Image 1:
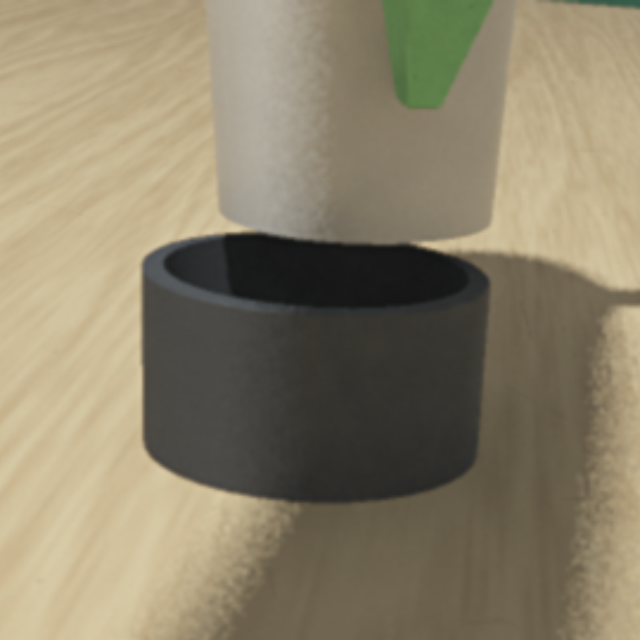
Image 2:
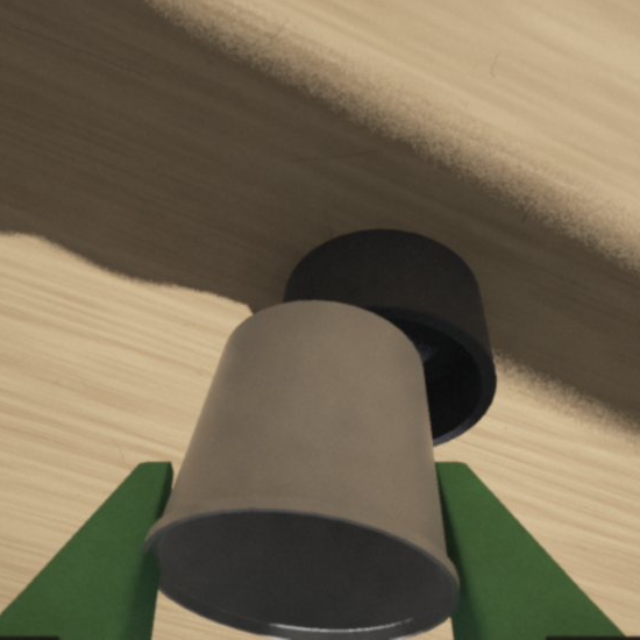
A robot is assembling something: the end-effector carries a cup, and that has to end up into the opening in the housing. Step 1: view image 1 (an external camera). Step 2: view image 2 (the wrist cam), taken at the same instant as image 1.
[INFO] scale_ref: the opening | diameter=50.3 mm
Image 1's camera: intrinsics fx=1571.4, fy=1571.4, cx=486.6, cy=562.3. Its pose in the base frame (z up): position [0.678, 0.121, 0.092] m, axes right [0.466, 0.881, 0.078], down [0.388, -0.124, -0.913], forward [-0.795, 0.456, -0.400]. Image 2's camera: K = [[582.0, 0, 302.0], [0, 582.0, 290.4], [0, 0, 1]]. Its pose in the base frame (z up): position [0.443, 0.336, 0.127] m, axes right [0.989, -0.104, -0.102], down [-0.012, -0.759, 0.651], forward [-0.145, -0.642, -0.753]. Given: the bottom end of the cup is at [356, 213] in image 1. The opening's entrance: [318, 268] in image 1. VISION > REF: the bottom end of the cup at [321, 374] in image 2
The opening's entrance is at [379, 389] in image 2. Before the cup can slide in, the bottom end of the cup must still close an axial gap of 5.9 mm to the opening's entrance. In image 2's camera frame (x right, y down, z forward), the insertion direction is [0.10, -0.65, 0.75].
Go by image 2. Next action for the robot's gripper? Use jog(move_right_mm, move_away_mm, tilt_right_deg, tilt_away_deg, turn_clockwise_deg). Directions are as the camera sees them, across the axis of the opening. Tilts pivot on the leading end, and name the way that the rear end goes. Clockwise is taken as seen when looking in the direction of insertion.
jog(14.5, 11.3, 1, -1, 0)
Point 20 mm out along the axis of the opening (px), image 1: [322, 144]
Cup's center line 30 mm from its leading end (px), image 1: [360, 32]
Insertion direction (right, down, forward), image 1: [-0.08, 0.91, 0.40]
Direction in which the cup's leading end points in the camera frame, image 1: [-0.06, 0.91, 0.40]
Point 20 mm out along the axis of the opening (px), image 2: [379, 457]
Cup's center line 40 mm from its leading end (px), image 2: [302, 540]
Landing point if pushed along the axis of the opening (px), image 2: [322, 355]
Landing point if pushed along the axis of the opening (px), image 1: [354, 247]
